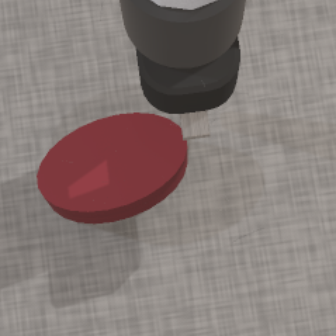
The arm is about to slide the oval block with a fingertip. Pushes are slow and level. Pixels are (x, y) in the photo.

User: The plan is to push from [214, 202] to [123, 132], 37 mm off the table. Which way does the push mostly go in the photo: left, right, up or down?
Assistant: left

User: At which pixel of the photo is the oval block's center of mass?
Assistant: [114, 169]

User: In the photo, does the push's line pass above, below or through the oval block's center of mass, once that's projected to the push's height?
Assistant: Above it

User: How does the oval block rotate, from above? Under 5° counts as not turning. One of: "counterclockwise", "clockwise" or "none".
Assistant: counterclockwise
